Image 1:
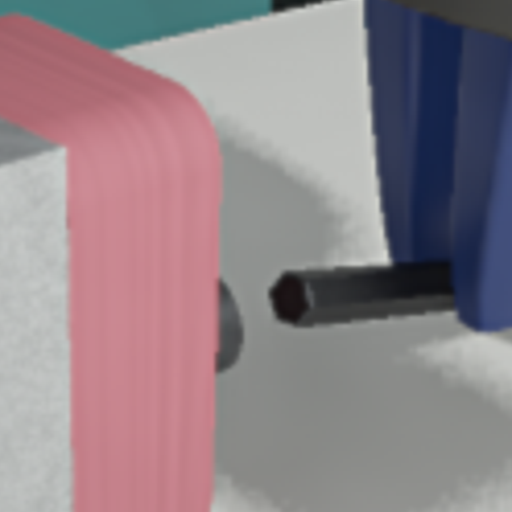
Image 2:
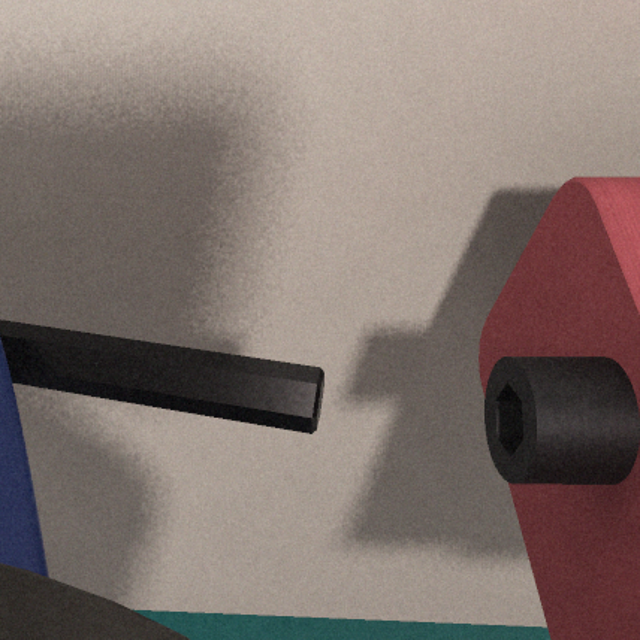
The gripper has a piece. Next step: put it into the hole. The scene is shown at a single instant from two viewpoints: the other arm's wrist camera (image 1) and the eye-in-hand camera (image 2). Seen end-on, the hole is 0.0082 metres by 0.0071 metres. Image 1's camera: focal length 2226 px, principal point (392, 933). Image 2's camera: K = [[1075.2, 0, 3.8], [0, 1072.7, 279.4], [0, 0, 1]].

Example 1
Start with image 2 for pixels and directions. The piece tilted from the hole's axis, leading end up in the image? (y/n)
no

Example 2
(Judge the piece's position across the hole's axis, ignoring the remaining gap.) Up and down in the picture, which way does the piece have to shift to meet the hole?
Down

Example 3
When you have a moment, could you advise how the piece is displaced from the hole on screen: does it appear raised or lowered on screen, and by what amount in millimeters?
Raised, 1.9 mm

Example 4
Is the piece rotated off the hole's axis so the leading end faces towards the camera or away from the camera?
towards

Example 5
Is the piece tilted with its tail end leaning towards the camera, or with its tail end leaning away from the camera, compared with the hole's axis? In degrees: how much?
away, 16.5°

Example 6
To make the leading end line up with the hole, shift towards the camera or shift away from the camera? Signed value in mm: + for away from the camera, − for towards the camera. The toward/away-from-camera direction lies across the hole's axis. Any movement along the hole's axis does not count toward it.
-5.0

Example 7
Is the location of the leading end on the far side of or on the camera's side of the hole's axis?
far side
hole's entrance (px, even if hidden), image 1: (204, 318)
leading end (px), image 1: (289, 299)
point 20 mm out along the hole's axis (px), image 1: (313, 277)
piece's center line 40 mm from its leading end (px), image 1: (432, 286)
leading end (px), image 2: (320, 401)
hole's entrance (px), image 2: (509, 419)
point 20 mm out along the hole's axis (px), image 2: (323, 418)
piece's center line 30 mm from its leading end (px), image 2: (73, 361)
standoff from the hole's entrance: 19.1 mm
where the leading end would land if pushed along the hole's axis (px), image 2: (490, 402)
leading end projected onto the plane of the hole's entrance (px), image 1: (185, 339)
